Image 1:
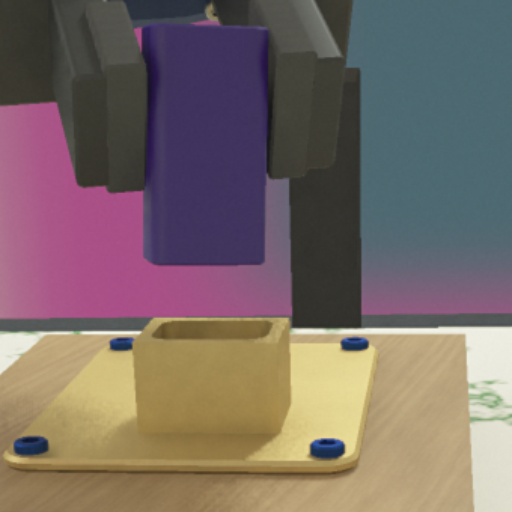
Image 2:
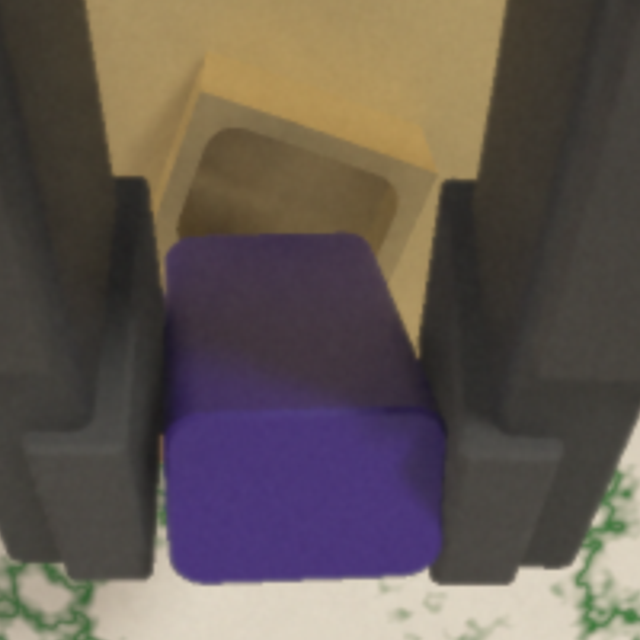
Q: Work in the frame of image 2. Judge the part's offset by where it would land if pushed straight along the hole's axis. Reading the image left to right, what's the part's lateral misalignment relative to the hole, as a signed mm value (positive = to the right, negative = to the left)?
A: -2.1 mm
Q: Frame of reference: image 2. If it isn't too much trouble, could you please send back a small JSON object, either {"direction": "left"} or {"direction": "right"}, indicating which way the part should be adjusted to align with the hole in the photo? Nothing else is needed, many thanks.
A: {"direction": "right"}
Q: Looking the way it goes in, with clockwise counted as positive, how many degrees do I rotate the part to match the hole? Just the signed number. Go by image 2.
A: +20
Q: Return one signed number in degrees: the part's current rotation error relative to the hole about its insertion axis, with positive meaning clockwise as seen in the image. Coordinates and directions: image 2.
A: -20
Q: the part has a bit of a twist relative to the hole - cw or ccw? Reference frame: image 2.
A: ccw
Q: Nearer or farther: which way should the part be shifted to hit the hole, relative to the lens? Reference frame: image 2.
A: Nearer
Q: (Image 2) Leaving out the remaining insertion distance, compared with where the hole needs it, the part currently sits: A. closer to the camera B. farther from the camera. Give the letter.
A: B
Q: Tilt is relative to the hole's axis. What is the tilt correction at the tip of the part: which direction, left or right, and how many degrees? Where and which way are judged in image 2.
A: Right, 4°
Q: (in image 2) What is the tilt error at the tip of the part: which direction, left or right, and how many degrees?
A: Left, 4°
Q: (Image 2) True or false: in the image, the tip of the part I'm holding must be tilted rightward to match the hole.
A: True
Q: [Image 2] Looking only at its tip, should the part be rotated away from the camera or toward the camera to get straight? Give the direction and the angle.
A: Toward the camera, 4°
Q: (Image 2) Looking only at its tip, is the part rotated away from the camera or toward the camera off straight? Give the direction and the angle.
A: Away from the camera, 4°
